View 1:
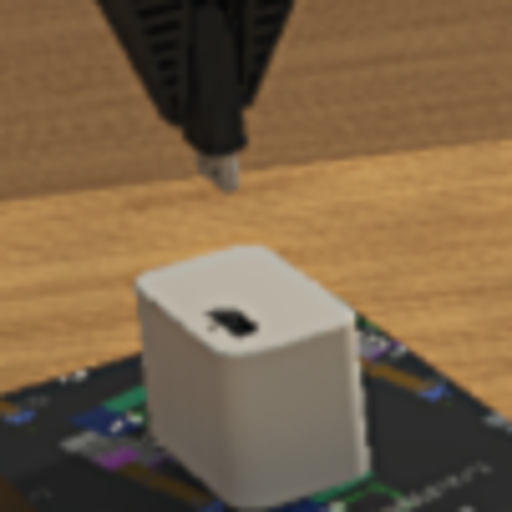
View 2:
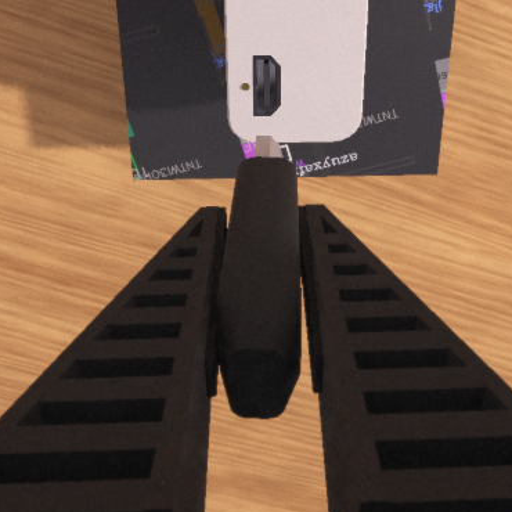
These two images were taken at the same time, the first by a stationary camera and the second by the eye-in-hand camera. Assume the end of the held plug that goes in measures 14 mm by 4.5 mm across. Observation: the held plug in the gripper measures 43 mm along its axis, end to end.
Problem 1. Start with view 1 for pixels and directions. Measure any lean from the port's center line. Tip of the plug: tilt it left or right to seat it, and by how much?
Left by 3°
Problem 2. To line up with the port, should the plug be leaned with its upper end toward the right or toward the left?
Its upper end should be leaned toward the right.
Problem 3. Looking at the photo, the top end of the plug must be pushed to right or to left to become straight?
right
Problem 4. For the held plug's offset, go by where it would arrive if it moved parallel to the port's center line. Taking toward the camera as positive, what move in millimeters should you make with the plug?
-1.2 mm
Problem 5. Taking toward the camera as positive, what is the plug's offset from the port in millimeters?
1.2 mm
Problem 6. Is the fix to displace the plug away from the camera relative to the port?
Yes
